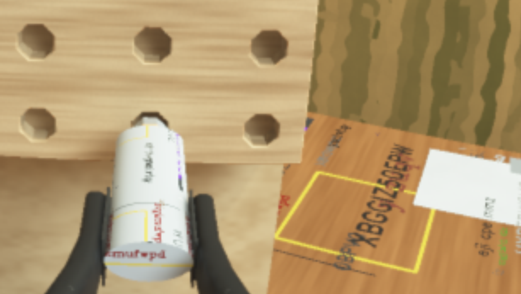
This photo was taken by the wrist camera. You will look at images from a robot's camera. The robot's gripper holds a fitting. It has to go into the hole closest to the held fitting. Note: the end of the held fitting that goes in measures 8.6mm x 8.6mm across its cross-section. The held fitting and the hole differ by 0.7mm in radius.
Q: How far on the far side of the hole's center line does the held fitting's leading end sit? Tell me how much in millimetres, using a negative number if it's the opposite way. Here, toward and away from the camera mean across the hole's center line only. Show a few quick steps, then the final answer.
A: Tip at (149, 131), hole at (149, 128)
Gap along the axis ≈ 1.6 mm
Pushed straight in, it lands at (149, 128)
Its miss has a component of 0.0 px away from the camera
Scale that way ≈ 3.25 px/mm
Offset = 0.0 / 3.25 = 0.0 mm
Answer: 0.0

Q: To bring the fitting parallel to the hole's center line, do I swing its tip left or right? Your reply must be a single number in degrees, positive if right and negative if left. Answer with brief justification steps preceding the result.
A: Tip at (149, 131)
50 mm back along its center line: (149, 230)
If it were straight, that would be at (149, 230)
The difference has a component of 0.0 px left
At about 4.72 px/mm, that's 0.0 / 4.72 = 0.0 mm
Its rear end leans asin(0.0 / 50) = 0° that way
Answer: 0

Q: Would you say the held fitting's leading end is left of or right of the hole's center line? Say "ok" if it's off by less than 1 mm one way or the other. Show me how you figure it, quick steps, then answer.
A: Tip at (149, 131), hole at (149, 128)
Gap along the axis ≈ 1.6 mm
Pushed straight in, it lands at (149, 128)
Its miss has a component of 0.0 px right
Scale that way ≈ 3.59 px/mm
Offset = 0.0 / 3.59 = 0.0 mm
Answer: ok

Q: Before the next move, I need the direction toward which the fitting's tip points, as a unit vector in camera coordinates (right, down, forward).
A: [0.00, -0.28, 0.96]
